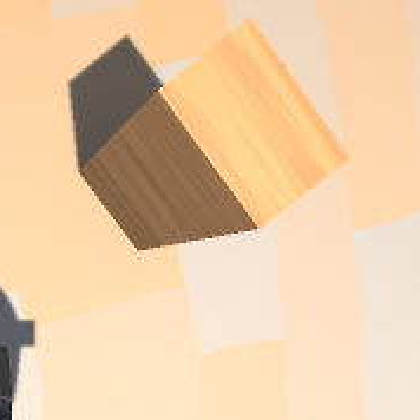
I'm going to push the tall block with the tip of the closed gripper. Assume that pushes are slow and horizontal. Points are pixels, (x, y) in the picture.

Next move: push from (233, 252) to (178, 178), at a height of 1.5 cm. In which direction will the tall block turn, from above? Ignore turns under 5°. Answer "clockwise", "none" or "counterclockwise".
counterclockwise

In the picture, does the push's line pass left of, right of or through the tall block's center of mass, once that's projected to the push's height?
Right of it

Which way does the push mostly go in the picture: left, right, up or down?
up
